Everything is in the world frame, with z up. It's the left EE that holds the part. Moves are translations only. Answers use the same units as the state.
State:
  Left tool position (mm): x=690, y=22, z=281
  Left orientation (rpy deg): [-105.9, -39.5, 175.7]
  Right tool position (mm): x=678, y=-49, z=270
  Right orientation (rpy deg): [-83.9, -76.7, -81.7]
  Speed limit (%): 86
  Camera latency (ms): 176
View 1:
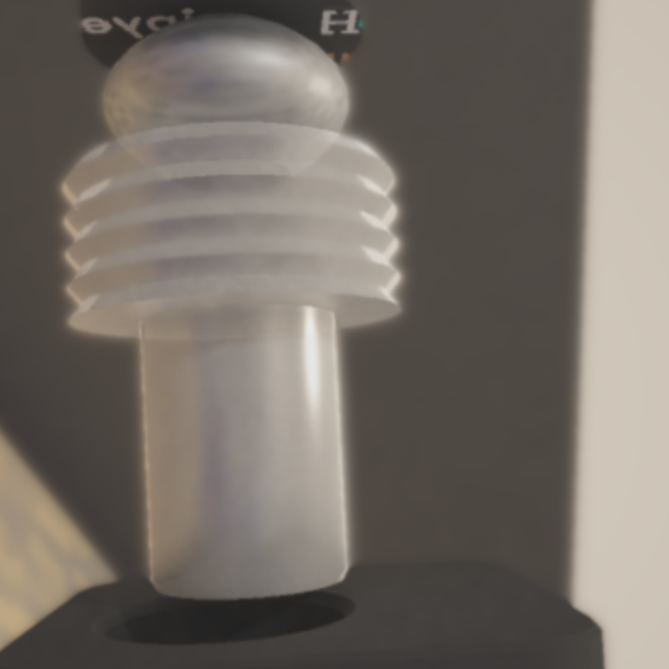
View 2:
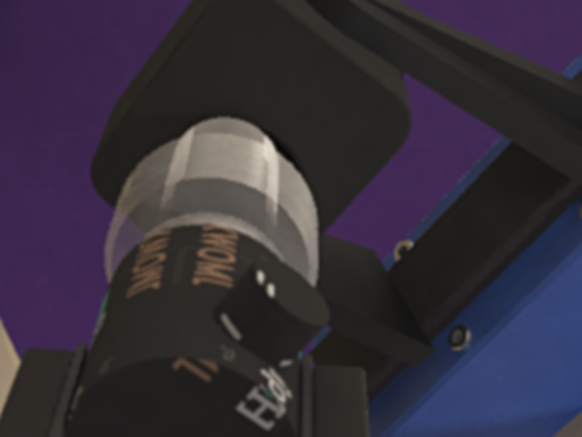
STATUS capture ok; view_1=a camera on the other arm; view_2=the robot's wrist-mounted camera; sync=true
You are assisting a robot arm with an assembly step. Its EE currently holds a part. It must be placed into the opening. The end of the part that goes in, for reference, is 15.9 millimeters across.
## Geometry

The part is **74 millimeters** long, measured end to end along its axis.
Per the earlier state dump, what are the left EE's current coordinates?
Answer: x=690, y=22, z=281
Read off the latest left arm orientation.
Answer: [-105.9, -39.5, 175.7]
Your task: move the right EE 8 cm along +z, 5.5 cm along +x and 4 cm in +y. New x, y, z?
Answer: x=733, y=-9, z=350
